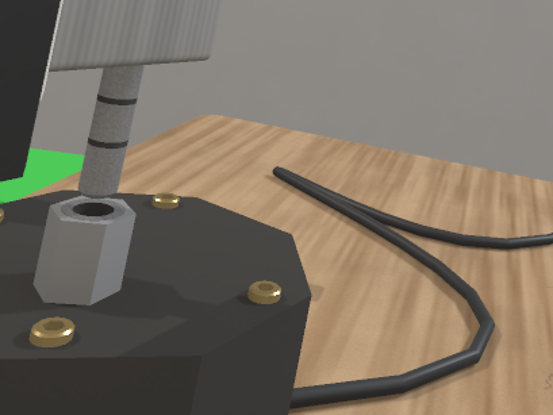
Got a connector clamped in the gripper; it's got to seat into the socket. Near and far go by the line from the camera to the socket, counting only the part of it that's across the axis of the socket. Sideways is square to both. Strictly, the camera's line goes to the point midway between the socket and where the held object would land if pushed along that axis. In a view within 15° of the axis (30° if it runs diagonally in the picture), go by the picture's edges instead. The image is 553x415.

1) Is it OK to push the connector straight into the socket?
Yes. It's lined up and straight, so push it straight in.

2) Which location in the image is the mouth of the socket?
(93, 209)

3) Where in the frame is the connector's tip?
(96, 194)

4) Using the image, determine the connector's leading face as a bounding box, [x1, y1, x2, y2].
[82, 189, 110, 199]

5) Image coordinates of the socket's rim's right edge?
(114, 210)

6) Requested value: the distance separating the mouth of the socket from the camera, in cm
15.4 cm

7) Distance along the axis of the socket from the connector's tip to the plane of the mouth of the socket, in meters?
0.0026 m

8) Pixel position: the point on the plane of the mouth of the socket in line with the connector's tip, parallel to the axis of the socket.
(93, 209)

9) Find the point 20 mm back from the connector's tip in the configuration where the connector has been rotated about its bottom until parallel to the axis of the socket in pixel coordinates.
(120, 80)

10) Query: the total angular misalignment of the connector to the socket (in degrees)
0.2 degrees
